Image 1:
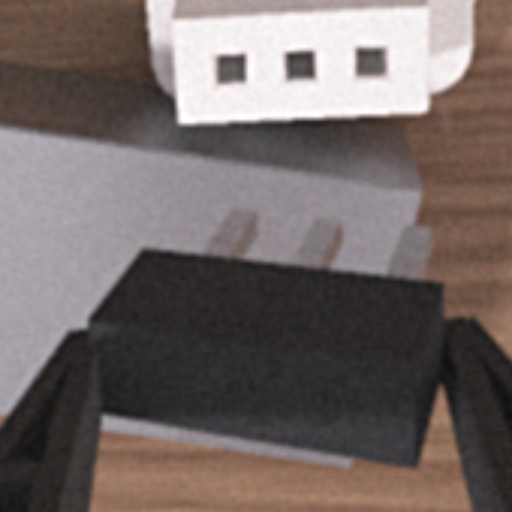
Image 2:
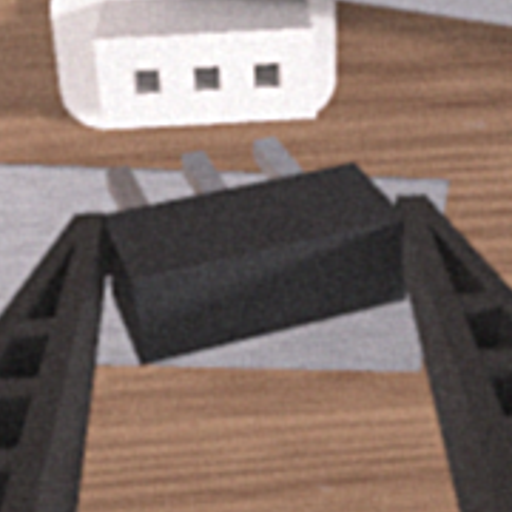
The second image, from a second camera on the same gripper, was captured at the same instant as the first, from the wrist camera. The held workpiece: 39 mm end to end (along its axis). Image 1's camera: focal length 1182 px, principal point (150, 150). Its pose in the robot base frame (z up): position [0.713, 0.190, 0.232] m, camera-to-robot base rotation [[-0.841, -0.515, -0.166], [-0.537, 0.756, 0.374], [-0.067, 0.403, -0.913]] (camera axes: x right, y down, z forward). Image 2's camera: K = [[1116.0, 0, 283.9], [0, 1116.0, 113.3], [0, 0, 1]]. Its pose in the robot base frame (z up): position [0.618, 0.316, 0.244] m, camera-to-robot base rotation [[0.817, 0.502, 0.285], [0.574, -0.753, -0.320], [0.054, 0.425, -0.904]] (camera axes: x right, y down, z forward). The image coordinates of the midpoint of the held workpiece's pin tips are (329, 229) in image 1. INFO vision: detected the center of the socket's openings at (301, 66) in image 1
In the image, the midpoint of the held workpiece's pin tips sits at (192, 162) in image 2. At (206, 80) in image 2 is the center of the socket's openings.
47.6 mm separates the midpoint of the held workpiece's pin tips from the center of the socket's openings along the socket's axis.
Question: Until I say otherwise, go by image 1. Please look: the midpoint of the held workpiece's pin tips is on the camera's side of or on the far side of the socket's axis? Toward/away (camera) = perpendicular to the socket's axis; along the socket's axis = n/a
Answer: far side
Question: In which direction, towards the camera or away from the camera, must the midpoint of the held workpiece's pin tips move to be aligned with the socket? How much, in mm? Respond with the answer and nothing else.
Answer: 6.7 mm towards
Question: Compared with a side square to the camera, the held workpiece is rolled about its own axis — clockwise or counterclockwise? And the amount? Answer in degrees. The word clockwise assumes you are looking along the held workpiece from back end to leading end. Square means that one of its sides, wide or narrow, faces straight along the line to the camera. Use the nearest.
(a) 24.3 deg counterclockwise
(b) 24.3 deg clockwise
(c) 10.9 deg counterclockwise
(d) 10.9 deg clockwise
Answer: a
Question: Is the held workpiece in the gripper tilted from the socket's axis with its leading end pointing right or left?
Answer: right
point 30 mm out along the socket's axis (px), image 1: (311, 135)
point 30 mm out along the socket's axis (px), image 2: (205, 148)
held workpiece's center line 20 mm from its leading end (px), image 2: (231, 221)
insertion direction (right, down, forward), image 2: [-0.05, -0.42, 0.90]
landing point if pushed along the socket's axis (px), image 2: (197, 50)
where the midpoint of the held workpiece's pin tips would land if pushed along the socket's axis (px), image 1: (310, 102)
